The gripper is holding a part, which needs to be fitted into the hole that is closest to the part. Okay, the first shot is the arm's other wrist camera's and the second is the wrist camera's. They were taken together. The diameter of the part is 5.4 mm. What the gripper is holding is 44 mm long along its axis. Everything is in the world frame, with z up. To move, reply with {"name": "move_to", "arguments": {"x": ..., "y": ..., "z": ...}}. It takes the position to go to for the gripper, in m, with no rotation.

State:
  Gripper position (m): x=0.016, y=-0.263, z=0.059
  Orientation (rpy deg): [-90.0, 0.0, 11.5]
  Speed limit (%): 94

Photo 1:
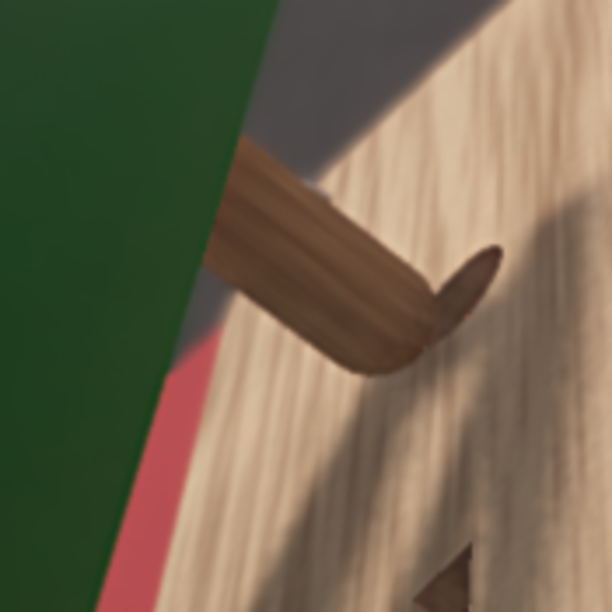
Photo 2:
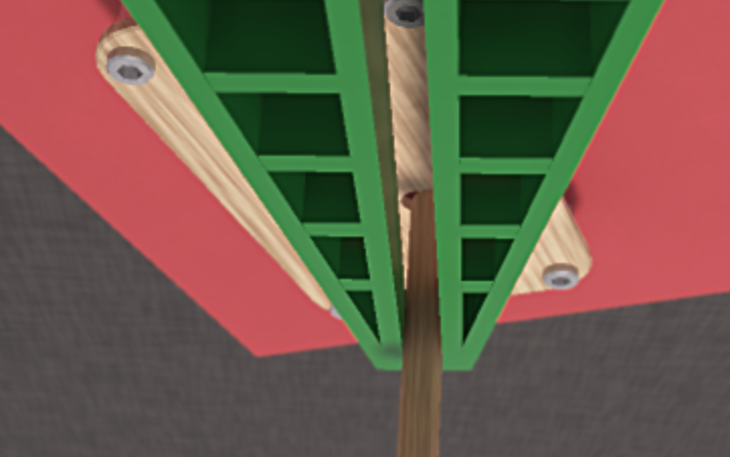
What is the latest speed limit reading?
94%
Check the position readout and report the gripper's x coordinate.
0.016 m
